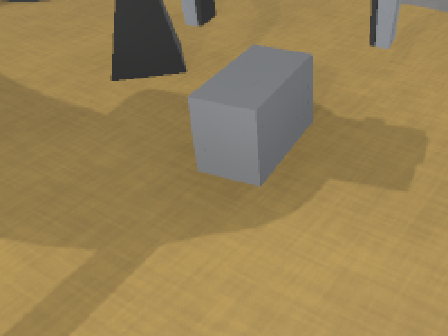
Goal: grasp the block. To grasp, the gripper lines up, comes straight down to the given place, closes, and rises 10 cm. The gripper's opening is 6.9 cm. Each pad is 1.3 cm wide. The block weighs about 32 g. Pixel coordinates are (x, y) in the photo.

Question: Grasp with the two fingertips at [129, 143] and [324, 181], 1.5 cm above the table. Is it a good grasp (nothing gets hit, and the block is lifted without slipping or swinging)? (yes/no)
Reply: no
